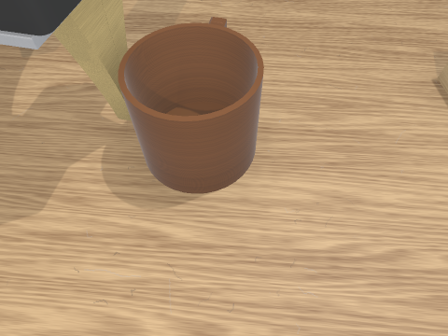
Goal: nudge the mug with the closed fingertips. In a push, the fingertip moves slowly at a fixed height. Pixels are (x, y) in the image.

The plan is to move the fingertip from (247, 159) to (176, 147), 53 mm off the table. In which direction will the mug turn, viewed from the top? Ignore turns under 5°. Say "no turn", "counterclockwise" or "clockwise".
clockwise

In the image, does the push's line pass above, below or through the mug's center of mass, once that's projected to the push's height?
Below it

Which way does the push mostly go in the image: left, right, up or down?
left
